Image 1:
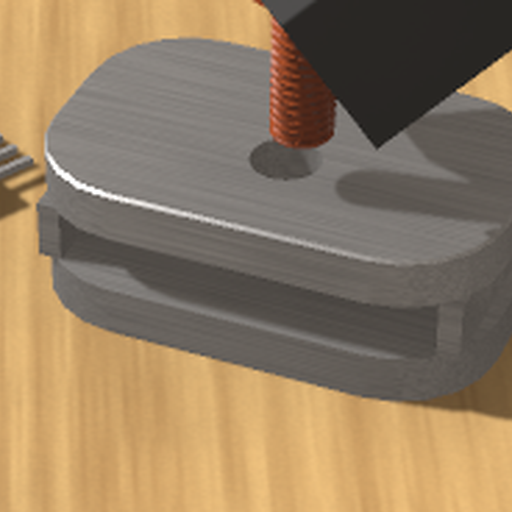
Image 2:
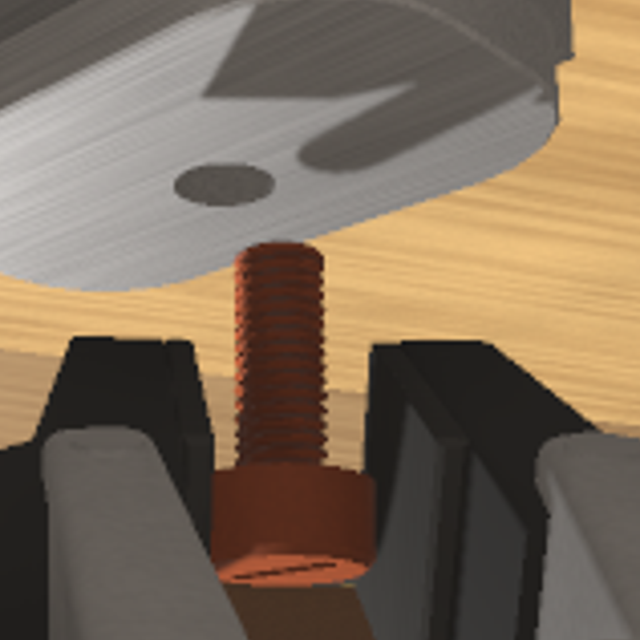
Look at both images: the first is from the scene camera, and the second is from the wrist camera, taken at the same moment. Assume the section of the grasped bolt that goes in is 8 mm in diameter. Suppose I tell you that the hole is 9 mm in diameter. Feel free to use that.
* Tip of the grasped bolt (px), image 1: (302, 132)
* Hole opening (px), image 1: (286, 159)
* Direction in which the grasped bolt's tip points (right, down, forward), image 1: [0.02, 0.71, 0.71]
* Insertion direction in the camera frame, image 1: [0.02, 0.71, 0.71]
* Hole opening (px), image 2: (224, 185)
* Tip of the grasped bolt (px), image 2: (278, 257)
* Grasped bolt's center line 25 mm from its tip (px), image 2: (282, 539)
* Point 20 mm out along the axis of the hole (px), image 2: (225, 403)
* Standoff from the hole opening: 6.7 mm
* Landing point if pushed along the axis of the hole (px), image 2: (277, 186)
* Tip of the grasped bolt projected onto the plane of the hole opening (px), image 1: (301, 179)

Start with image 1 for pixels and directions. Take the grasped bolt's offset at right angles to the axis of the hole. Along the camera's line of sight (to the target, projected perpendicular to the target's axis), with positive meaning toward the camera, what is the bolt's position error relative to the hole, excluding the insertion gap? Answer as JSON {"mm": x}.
{"mm": 4.3}

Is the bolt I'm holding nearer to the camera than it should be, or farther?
It's nearer than it should be.
